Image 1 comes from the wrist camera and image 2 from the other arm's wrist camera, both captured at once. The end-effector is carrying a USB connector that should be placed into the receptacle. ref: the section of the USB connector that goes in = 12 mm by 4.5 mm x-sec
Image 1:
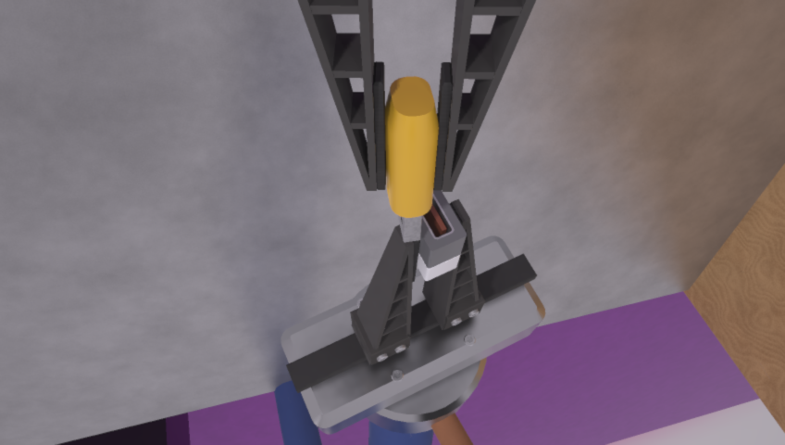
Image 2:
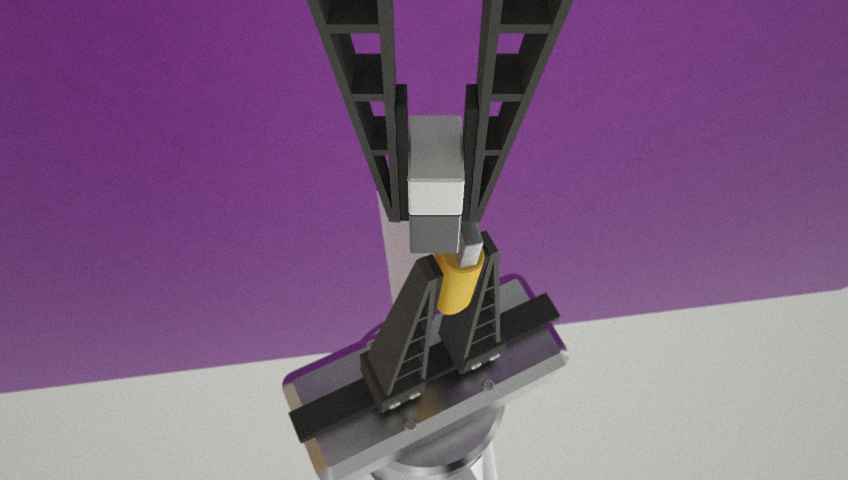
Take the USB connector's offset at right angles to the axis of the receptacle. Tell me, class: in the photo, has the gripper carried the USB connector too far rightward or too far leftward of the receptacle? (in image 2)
It has carried it too far rightward.
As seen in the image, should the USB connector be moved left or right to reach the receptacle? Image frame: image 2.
Left
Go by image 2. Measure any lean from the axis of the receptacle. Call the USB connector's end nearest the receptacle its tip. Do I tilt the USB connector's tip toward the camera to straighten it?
No.
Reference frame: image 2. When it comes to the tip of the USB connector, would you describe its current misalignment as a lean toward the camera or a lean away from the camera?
Toward
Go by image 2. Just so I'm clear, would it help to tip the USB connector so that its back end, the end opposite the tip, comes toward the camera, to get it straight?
Yes
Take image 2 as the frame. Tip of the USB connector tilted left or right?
Right
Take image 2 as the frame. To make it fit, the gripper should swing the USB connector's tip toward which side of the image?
Left
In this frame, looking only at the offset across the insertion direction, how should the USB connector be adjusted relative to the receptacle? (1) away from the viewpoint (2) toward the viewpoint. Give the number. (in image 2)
2
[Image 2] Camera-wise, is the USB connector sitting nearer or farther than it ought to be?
farther
